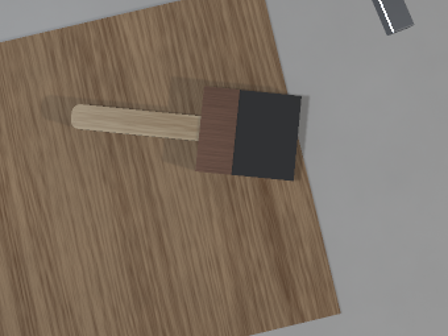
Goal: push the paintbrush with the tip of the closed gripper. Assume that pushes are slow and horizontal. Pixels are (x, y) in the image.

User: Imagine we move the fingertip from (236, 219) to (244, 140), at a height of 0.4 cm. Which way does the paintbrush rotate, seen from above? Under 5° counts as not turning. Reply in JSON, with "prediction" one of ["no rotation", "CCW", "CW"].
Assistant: {"prediction": "CCW"}
